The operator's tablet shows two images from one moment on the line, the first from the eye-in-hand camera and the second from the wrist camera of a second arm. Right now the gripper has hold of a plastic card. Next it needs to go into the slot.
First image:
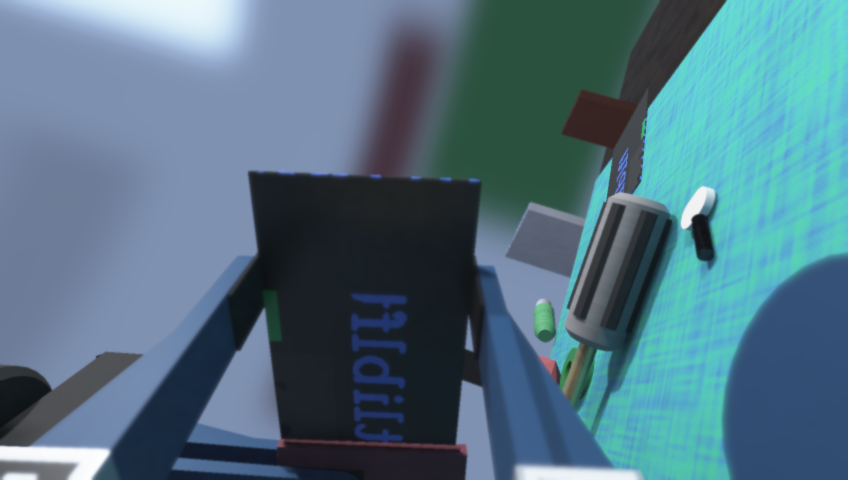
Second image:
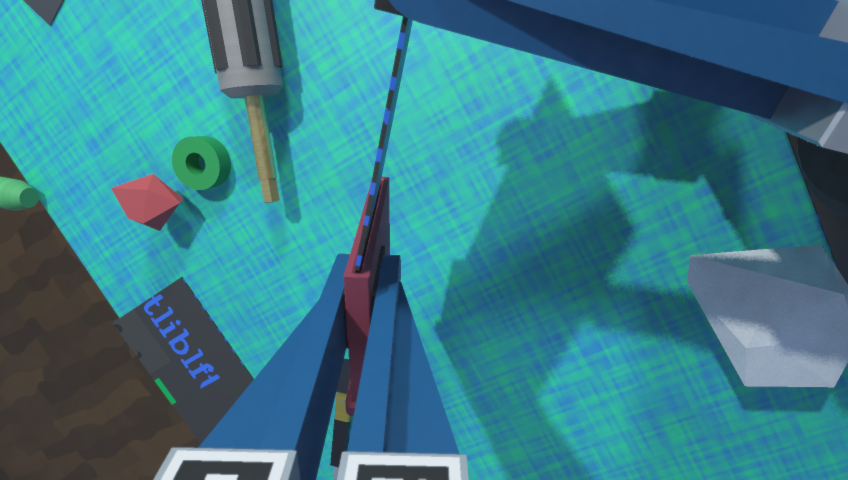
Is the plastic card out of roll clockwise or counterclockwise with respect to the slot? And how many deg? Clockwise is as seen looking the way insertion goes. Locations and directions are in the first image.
0 deg
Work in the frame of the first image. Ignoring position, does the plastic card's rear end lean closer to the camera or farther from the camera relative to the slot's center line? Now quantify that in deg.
11 deg closer
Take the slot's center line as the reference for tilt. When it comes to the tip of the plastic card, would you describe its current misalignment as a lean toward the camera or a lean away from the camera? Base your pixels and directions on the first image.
Away
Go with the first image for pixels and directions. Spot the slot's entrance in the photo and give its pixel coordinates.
[373, 445]
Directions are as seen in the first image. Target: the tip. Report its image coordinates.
[368, 441]
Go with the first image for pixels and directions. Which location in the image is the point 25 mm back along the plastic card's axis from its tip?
[367, 379]
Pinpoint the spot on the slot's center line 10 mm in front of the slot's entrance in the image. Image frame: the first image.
[374, 417]
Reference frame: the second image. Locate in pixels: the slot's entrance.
[371, 216]
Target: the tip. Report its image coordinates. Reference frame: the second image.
[370, 213]
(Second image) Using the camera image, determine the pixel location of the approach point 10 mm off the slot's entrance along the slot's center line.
[370, 180]
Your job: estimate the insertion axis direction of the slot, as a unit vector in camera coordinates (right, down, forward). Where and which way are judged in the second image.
[-0.03, 0.88, 0.47]
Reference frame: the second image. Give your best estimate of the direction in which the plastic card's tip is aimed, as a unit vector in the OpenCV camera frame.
[-0.22, 0.85, 0.47]
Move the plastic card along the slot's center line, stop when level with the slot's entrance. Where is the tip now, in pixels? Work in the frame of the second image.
[371, 218]
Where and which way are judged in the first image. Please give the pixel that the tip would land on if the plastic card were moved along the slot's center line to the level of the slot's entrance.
[368, 445]
